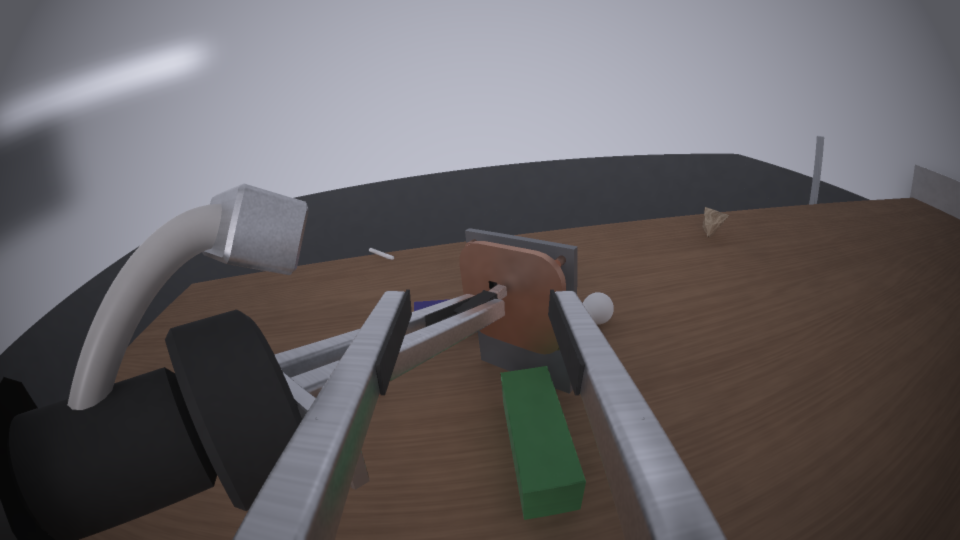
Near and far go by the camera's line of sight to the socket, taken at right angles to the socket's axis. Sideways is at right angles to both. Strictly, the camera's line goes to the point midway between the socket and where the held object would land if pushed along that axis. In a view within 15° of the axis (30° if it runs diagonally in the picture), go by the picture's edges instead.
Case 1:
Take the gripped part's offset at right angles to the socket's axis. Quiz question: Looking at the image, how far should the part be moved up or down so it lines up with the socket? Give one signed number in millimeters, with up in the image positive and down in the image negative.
+5.0 mm

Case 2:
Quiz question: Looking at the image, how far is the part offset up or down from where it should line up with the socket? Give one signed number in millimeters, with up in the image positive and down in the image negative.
-5.0 mm

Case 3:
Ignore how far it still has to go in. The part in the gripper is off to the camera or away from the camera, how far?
To the camera, 6.8 mm.
